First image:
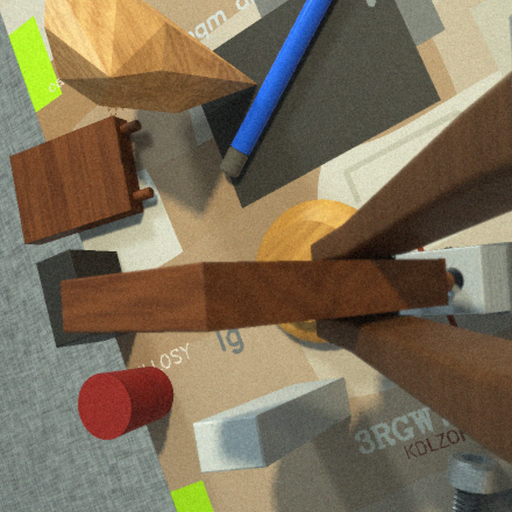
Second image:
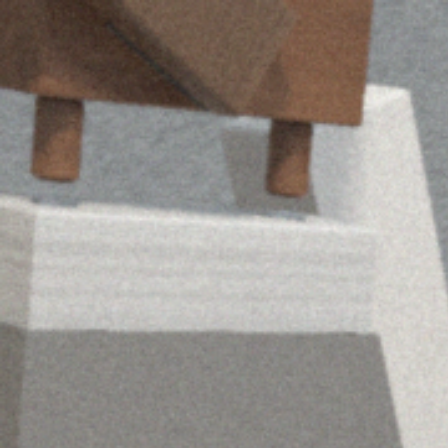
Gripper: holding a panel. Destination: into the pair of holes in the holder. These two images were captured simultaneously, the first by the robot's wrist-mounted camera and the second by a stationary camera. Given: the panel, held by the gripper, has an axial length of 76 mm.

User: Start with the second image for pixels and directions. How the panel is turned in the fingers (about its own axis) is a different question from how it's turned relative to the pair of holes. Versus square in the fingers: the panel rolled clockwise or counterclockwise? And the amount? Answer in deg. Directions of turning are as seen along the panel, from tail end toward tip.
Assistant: 0°
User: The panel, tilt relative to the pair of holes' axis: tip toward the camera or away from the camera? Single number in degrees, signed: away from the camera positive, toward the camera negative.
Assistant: 0
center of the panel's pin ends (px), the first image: [391, 285]
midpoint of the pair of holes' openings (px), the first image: [396, 285]
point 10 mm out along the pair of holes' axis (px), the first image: [372, 287]
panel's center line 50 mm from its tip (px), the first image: [239, 295]
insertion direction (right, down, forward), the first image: [0.69, -0.03, 0.72]
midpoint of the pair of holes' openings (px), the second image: [174, 210]
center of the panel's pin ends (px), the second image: [175, 188]
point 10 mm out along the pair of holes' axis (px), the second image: [181, 125]
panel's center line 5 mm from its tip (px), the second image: [178, 146]
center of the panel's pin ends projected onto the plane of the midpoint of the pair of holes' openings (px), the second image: [173, 210]
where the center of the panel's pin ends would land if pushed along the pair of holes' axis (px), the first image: [397, 285]
